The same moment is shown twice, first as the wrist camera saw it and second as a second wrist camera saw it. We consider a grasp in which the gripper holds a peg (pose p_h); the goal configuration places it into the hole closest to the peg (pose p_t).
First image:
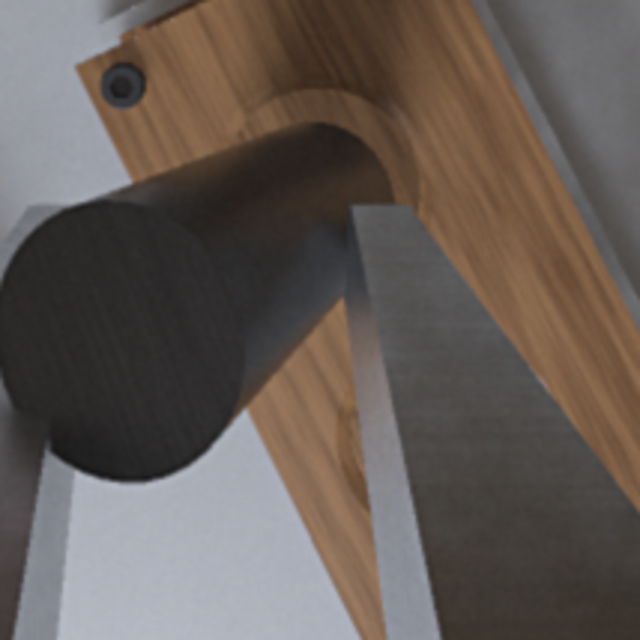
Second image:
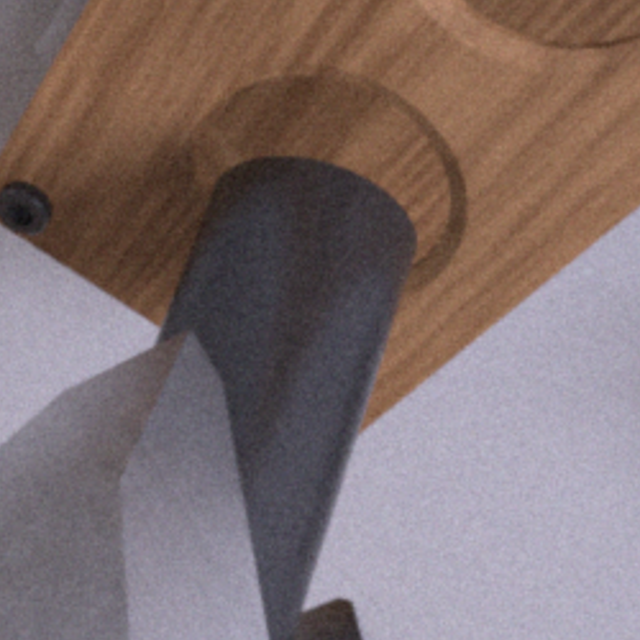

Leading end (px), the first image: (315, 201)
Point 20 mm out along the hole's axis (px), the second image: (257, 327)
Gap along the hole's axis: 4.5 mm
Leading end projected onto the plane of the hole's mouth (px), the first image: (316, 192)
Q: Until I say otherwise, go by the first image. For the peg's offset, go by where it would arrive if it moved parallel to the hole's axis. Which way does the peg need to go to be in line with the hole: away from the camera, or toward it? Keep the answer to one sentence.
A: It needs to go toward the camera.
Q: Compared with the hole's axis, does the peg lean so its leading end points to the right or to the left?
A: Right
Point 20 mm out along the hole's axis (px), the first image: (314, 234)
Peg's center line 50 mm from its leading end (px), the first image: (184, 291)
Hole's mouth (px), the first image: (320, 187)
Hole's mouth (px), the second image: (315, 194)
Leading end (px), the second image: (311, 225)
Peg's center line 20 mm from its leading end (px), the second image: (254, 391)
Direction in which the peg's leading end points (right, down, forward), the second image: [0.33, -0.89, 0.31]
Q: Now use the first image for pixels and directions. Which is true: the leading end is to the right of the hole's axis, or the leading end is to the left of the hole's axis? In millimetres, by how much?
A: Left, 0.5 mm
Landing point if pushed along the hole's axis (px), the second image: (324, 197)
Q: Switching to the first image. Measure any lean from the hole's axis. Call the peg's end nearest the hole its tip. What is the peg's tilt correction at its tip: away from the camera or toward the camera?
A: The tip needs 6° toward the camera.
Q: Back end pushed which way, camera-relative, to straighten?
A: Away from the camera.
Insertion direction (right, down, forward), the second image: [0.37, -0.78, 0.51]
